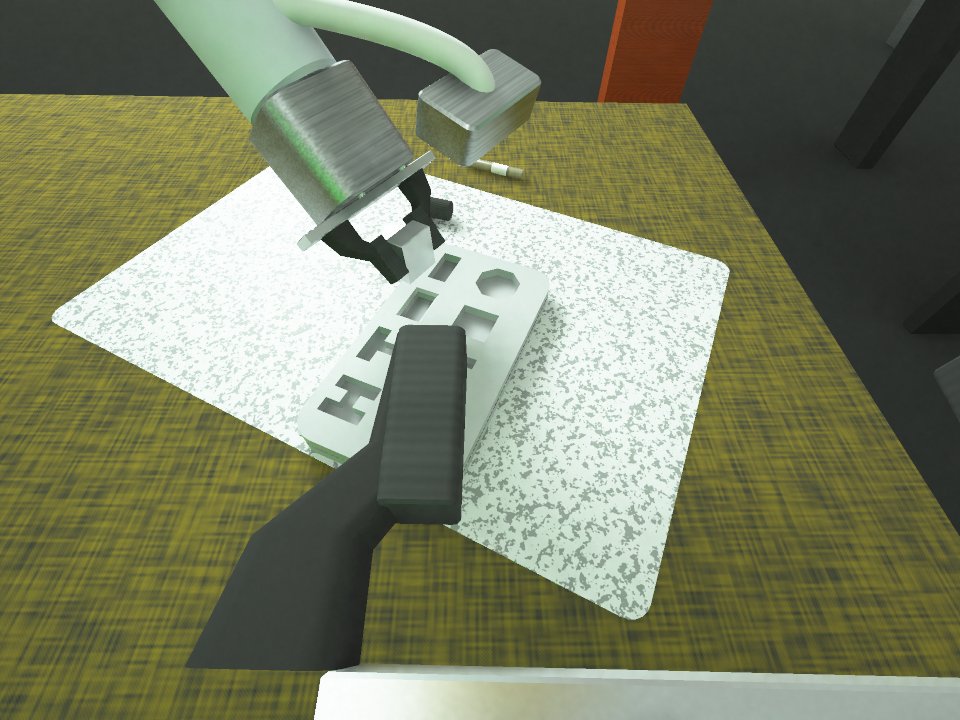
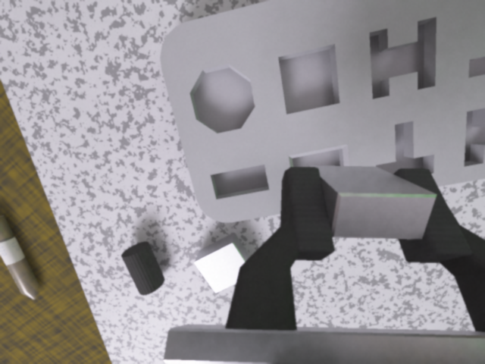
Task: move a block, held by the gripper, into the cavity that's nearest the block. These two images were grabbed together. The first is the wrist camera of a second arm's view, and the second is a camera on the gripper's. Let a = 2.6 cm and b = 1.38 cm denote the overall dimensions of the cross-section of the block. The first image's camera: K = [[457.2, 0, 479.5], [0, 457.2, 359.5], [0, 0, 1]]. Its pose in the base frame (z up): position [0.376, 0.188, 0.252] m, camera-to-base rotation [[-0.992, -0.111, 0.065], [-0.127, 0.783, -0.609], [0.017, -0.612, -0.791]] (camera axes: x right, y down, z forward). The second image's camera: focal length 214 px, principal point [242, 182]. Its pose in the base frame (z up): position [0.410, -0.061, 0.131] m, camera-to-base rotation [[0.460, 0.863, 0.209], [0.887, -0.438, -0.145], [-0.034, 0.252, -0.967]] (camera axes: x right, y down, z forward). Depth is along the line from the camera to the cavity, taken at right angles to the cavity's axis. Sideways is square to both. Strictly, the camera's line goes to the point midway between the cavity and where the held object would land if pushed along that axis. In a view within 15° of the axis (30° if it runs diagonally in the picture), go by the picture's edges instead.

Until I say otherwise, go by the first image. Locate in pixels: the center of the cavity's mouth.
[418, 304]
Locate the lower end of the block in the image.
[415, 270]
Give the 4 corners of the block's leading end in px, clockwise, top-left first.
[396, 277], [420, 257], [434, 263], [410, 284]
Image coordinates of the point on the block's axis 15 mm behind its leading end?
[411, 252]
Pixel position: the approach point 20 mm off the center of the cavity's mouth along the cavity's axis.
[415, 283]
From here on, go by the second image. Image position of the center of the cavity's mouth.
[319, 167]
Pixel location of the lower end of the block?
[338, 182]
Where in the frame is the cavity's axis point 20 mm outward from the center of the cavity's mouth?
[333, 175]
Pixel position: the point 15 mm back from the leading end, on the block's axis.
[356, 196]
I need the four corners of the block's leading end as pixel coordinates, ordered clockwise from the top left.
[309, 166], [372, 167], [366, 196], [306, 196]
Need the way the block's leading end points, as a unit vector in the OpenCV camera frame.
[0.02, -0.33, 0.94]
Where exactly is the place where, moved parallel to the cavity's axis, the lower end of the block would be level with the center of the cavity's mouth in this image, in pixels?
[316, 167]
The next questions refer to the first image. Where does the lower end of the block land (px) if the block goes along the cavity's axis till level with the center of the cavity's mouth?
[419, 302]
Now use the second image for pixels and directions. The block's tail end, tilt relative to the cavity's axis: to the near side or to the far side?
far side
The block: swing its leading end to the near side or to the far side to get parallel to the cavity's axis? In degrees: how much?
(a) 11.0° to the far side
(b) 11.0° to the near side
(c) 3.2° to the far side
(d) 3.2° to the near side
c
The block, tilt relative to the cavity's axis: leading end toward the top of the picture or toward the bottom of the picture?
up
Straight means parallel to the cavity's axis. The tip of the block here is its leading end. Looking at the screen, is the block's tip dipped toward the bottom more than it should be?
No
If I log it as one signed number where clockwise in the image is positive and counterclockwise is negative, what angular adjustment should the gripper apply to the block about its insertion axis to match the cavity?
-12.1°
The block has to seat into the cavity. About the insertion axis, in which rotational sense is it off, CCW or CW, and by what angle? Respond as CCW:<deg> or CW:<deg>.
CW:12.1
